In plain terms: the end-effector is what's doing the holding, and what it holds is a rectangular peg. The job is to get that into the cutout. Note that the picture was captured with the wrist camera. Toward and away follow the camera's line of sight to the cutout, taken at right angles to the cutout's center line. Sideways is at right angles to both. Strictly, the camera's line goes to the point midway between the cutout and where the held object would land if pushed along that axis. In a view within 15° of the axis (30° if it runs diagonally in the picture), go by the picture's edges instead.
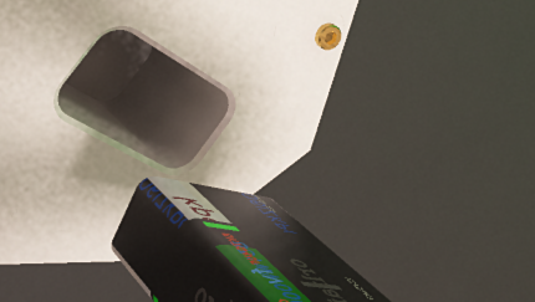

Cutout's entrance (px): [150, 103]
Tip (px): [198, 225]
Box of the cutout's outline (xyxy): [48, 22, 239, 177]
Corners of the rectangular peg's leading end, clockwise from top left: [142, 173], [279, 199], [247, 270], [105, 253]
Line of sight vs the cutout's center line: 32 degrees
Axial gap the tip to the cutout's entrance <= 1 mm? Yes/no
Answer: No
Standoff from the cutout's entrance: 24.2 mm
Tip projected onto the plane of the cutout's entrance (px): [141, 168]
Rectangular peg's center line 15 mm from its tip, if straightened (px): [239, 266]
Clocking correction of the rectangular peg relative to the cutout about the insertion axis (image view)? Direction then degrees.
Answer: CW 14 deg
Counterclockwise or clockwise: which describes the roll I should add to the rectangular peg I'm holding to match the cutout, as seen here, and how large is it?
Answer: Clockwise, 14°.
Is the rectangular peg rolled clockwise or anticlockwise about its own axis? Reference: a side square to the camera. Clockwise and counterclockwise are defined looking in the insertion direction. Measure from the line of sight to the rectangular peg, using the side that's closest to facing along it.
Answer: Anticlockwise
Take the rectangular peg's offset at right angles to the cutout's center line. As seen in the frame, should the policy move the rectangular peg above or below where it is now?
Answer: Above
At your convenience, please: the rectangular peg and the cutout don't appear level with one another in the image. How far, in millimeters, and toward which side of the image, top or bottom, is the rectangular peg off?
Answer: Toward the bottom, 9.3 mm
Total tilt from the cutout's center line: 0 degrees
